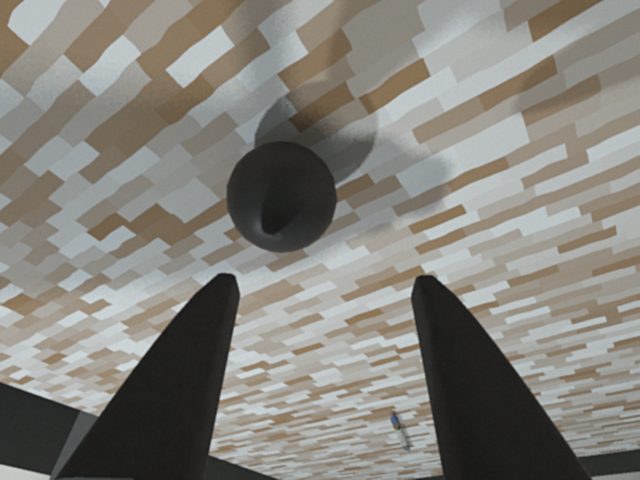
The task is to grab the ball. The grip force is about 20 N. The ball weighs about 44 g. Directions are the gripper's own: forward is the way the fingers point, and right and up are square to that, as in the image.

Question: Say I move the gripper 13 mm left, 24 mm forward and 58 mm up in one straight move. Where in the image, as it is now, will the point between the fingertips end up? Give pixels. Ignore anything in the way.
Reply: (286, 115)

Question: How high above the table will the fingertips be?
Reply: 50 mm

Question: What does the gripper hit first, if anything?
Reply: Nothing

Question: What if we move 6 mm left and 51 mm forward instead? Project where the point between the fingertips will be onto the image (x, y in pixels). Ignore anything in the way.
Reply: (313, 202)

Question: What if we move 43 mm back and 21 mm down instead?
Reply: (324, 421)

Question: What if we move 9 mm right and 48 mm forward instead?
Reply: (343, 206)

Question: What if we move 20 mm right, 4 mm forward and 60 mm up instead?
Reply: (397, 143)
